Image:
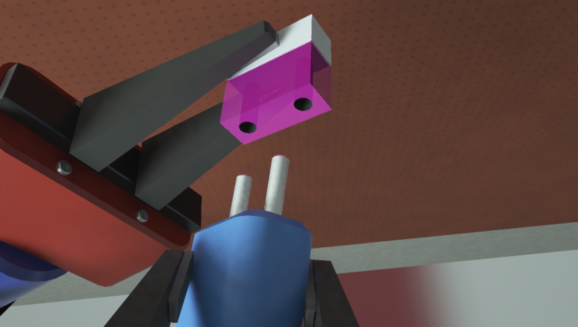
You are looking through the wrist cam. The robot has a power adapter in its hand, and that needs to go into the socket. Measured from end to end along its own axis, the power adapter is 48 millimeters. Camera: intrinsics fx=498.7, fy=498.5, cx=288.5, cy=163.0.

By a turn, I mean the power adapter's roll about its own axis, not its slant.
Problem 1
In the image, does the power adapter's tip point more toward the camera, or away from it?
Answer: away
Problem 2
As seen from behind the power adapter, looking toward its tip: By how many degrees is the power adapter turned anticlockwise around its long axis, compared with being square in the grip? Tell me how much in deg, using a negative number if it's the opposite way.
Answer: -30.4
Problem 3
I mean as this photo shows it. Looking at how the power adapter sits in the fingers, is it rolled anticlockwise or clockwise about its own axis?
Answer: clockwise
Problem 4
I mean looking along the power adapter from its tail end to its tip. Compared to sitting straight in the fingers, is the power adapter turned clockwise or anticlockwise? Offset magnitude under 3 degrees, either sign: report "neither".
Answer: clockwise
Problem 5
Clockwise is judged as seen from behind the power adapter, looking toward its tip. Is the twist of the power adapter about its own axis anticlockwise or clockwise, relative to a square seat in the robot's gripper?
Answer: clockwise
